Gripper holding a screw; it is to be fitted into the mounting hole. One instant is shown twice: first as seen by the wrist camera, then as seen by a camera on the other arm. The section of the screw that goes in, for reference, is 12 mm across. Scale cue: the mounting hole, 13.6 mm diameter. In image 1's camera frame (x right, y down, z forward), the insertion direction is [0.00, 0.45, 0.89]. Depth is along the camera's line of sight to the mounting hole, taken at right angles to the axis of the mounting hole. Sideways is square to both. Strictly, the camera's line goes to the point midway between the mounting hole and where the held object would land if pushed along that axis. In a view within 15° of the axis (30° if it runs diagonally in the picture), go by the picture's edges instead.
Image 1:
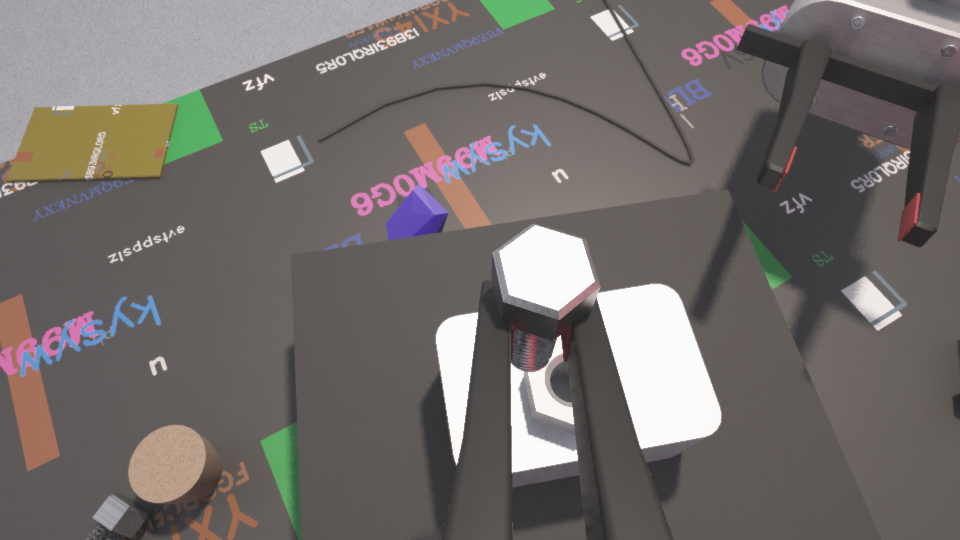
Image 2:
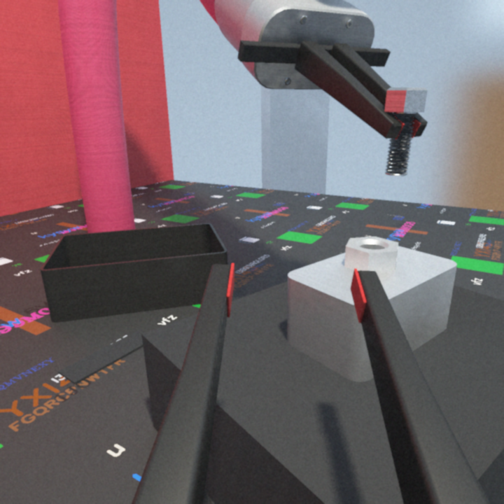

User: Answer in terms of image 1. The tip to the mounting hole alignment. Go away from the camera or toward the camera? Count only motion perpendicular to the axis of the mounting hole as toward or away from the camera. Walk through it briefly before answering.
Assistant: Image 1: tip at [528, 351], mounting hole at [572, 379]
Image 2: tip at [395, 174], mounting hole at [372, 244]
Let g be the gap along the axis, d the offset away from image 1's camera, and s the offset to the right in image 1
s ≈ -13.9 mm
In image 1 it looks 1.2 mm out along the axis: 0.32 g + 0.94 d + 0.11 s = 1.2
In image 2 it looks 38.6 mm out along the axis: 0.95 g - 0.28 d - 0.12 s = 38.6
Solving: g = 36.1 mm, d = -9.4 mm
=> away
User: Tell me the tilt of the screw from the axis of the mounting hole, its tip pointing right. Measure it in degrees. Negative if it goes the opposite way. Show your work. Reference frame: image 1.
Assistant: Tip at [528, 351]
30 mm back along its center line: [539, 297]
If it were straight, that would be at [540, 303]
The difference has a component of 2.2 px left
At about 4.83 px/mm, that's 2.2 / 4.83 = 0.5 mm
Its rear end leans asin(0.5 / 30) = 1° that way, so its tip points right
=> 1
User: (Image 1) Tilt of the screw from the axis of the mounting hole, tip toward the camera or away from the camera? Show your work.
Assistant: If it were straight, the screw would be seen about 20° from end-on
It's seen about 22° from end-on
Its rear end leans 22 - 20 = 2° away from the camera, so its tip points toward the camera
=> toward
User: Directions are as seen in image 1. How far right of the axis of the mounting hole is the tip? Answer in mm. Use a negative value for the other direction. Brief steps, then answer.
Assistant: Tip at [528, 351], mounting hole at [572, 379]
Gap along the axis ≈ 36.0 mm
Pushed straight in, it lands at [519, 390]
Its miss has a component of 46.1 px left
Scale that way ≈ 3.3 px/mm
Offset = 46.1 / 3.3 = 14.0 mm
=> -14.0
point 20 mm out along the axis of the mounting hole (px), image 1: [583, 358]
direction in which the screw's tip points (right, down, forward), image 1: [-0.01, 0.49, 0.87]
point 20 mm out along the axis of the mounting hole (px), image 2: [375, 208]
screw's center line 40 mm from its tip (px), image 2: [406, 94]
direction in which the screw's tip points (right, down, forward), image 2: [0.00, 0.92, 0.38]
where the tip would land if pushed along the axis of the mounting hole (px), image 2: [389, 237]
